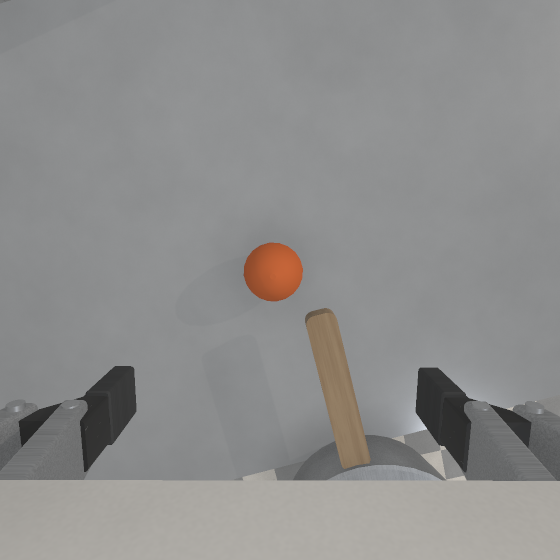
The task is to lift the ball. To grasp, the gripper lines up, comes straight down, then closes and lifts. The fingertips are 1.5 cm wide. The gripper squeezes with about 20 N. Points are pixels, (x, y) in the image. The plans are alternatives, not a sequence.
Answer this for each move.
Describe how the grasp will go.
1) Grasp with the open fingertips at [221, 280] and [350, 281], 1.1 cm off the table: It's held firmly, and lifts cleanly.
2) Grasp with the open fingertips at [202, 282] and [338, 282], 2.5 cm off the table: It's held firmly, and lifts cleanly.
